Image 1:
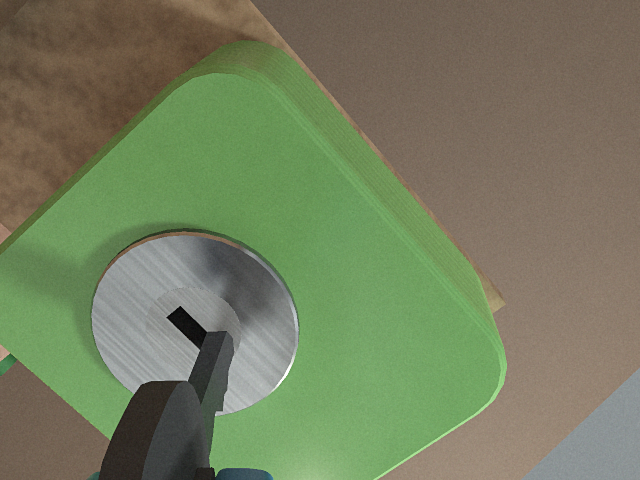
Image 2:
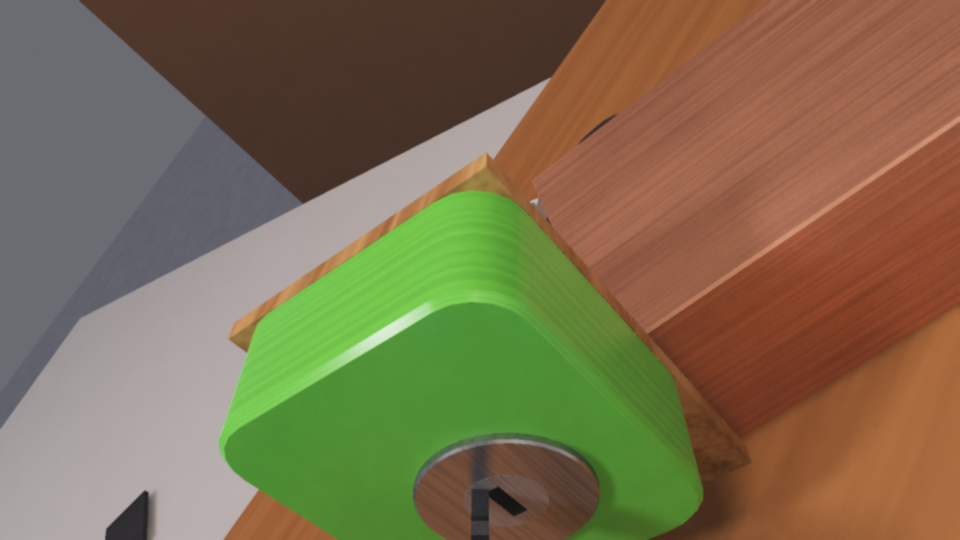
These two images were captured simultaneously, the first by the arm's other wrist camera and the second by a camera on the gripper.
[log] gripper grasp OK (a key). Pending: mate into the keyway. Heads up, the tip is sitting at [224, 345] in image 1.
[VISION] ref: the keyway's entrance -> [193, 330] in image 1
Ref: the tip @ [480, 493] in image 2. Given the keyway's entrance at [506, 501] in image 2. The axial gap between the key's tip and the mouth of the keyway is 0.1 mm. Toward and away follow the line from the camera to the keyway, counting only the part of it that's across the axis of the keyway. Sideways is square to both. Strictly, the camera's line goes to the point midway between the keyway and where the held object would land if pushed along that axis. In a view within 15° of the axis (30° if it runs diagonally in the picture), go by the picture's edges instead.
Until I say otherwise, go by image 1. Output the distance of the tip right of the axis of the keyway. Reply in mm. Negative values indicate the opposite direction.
4.9

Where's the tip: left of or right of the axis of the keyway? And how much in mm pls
Right, 4.9 mm

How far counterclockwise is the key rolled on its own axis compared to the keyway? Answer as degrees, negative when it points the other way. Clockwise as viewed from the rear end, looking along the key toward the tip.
-38

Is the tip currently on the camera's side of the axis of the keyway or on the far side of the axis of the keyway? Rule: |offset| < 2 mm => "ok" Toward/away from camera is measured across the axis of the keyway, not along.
ok

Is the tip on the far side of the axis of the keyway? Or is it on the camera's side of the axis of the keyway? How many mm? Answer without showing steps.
Far side, 0.4 mm

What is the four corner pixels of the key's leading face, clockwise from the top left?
[213, 338], [232, 337], [234, 352], [215, 352]

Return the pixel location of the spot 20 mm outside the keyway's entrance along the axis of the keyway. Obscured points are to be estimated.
[157, 413]

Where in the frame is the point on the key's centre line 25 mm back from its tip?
[185, 457]

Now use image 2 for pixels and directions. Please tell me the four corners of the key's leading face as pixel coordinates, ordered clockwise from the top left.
[471, 488], [488, 488], [488, 497], [471, 497]

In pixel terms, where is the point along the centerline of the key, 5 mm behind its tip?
[480, 520]

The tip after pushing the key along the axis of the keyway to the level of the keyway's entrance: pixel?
[480, 492]

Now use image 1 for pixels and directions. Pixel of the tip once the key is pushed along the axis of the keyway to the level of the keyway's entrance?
[224, 344]

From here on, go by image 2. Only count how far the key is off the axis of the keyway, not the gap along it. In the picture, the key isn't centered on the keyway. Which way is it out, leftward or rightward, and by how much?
Leftward, 4.2 mm

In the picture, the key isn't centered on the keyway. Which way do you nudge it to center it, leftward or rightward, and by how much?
Rightward, 4.2 mm
